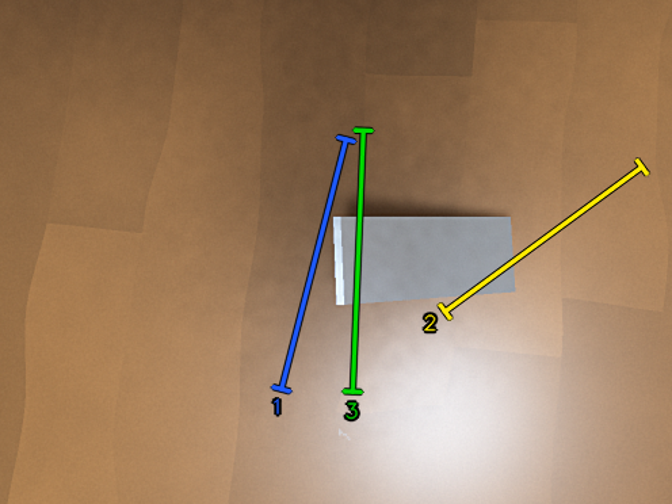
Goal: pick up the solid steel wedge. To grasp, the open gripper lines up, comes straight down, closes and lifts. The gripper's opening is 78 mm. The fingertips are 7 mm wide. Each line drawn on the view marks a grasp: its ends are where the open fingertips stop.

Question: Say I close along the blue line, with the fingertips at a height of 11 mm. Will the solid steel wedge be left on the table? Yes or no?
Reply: Yes
